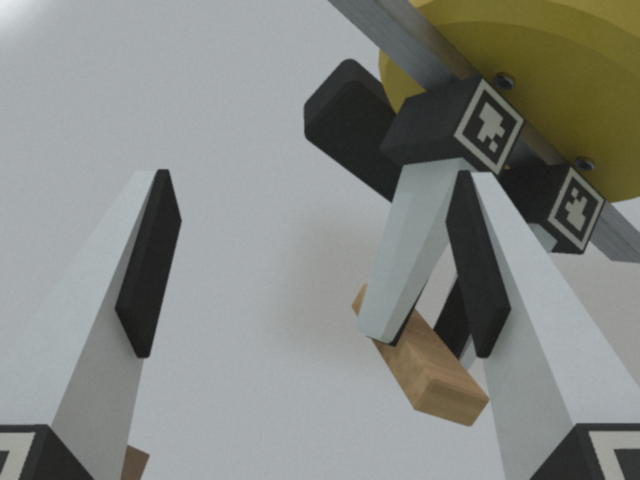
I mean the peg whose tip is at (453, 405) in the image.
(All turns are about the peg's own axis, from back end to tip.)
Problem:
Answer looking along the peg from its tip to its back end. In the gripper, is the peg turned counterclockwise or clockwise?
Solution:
counterclockwise
